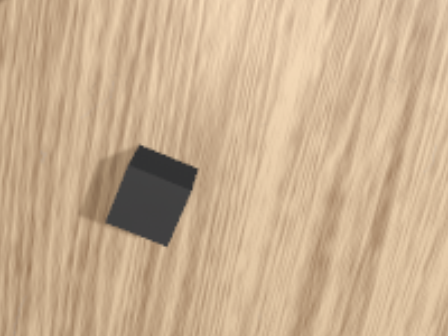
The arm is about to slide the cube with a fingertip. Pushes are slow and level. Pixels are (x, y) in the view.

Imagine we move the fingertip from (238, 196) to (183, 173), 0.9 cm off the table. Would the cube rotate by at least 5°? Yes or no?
Yes
